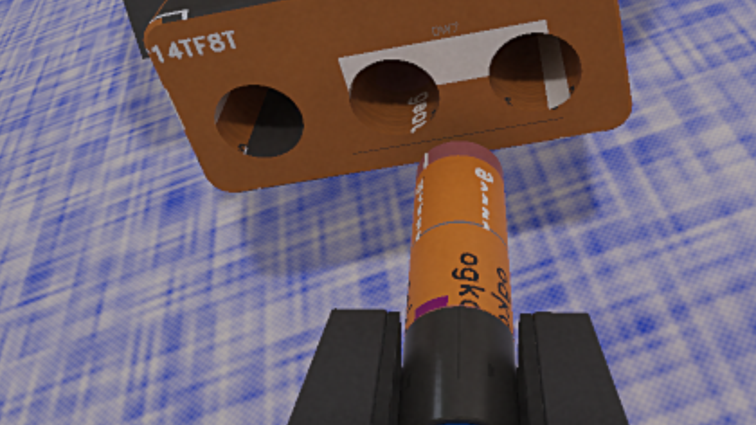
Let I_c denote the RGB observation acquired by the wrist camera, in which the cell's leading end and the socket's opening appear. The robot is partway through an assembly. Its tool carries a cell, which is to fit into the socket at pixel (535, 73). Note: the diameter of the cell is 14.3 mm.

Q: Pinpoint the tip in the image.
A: x=459, y=174
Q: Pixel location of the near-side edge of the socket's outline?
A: x=533, y=32
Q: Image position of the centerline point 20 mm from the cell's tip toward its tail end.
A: x=459, y=263
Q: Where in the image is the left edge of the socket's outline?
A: x=488, y=75
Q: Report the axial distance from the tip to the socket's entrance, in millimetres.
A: 4
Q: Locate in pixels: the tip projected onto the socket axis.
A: x=537, y=86
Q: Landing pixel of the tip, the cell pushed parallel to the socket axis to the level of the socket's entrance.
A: x=459, y=159
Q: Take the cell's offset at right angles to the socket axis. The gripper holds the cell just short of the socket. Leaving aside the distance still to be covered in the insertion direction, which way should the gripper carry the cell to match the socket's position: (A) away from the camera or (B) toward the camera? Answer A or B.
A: B
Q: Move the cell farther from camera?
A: No
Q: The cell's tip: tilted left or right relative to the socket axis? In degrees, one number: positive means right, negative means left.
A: -0.1
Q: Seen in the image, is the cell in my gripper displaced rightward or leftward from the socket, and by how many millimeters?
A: Leftward, 13 mm
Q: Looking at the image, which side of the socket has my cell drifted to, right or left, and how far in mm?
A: Left, 13 mm
